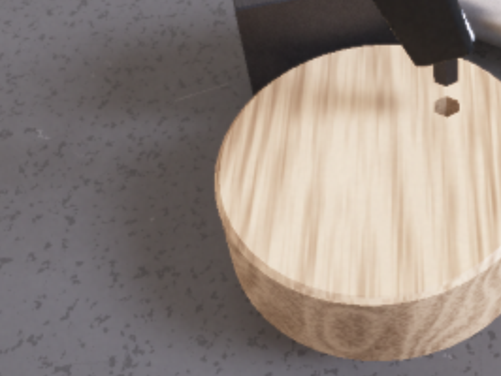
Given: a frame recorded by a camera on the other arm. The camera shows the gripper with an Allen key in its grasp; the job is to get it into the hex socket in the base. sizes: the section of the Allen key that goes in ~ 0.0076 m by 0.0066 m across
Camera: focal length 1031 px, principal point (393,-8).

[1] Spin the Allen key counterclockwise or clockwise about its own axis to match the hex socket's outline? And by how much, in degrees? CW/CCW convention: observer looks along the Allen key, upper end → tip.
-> 0°

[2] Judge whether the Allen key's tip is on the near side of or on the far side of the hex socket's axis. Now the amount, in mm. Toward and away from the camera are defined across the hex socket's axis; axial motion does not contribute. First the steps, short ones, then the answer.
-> Tip at (446,77), hex socket at (446,106)
Gap along the axis ≈ 11.3 mm
Pushed straight in, it lands at (447,106)
Its miss has a component of 0.0 px to the near side
Scale that way ≈ 2.73 px/mm
Offset = 0.0 / 2.73 = 0.0 mm
Answer: 0.0 mm
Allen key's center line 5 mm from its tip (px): (445,64)
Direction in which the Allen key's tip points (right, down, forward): [0.06, 0.75, 0.66]
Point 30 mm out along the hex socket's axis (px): (443,26)
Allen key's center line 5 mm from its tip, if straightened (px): (445,64)
